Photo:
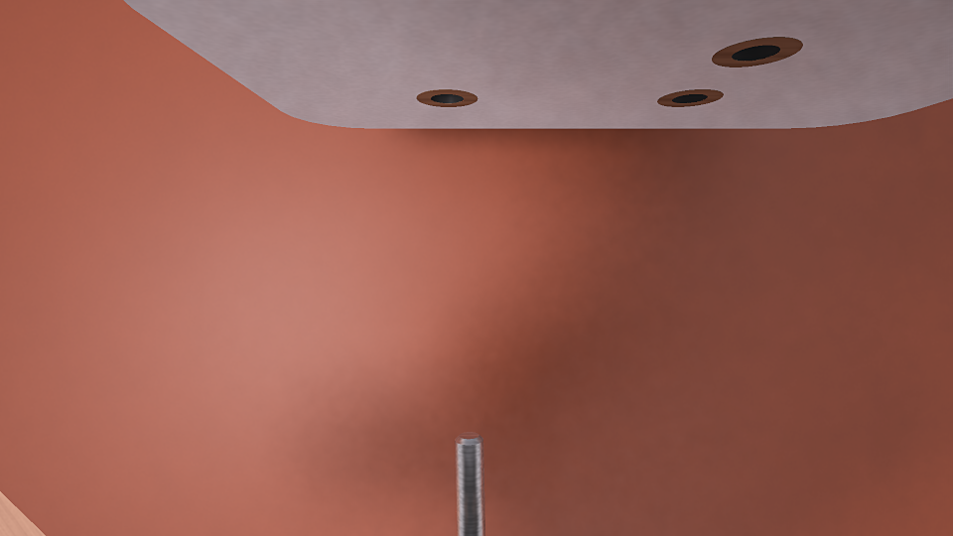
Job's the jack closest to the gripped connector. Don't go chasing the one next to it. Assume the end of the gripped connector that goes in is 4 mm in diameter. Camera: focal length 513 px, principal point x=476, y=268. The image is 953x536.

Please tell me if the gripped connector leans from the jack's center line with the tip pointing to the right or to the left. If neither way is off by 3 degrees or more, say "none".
none

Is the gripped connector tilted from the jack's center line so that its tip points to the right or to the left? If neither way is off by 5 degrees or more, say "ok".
ok

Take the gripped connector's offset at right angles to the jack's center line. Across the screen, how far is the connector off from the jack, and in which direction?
2.9 mm to the right

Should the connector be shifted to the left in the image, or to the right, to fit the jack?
It should be shifted to the left.

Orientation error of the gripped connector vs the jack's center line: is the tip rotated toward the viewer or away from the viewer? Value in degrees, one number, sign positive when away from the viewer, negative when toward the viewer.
1

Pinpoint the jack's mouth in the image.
x=447, y=98

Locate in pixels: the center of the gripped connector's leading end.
x=469, y=435

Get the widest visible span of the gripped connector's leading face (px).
20 px

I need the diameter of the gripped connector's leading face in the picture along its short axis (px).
7 px

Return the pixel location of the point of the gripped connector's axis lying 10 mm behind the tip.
x=470, y=506

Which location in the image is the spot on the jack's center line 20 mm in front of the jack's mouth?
x=447, y=247

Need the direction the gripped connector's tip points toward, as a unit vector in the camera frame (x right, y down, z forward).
[-0.02, -1.00, -0.03]

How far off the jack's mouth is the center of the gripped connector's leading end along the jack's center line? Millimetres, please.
46.1 mm

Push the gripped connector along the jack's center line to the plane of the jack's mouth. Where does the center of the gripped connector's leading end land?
x=468, y=98
